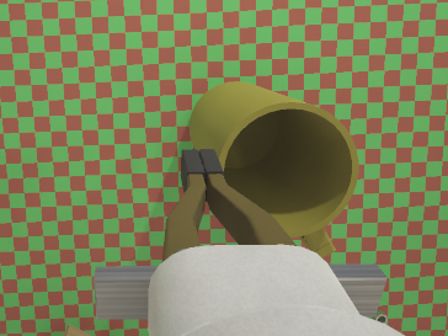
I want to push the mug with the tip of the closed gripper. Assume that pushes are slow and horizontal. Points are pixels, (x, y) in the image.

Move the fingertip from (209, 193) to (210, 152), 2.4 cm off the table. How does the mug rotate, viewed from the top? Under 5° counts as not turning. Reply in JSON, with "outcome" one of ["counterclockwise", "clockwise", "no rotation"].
{"outcome": "clockwise"}
